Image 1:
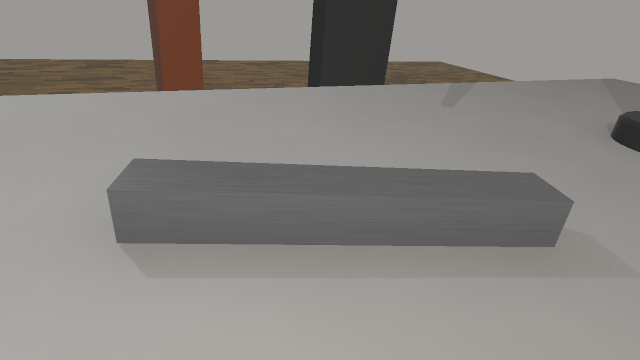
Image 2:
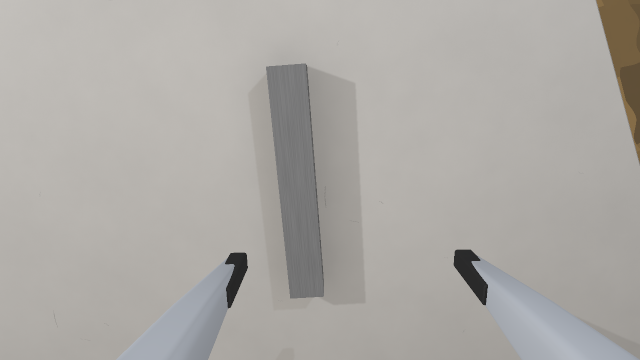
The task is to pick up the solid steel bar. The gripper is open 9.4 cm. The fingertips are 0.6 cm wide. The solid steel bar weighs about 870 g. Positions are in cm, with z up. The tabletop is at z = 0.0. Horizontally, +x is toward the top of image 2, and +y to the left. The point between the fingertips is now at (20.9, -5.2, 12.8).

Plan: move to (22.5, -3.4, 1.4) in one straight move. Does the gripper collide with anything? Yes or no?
No

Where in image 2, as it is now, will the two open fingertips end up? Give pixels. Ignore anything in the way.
(254, 171) and (378, 169)

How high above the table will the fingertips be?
1.4 cm
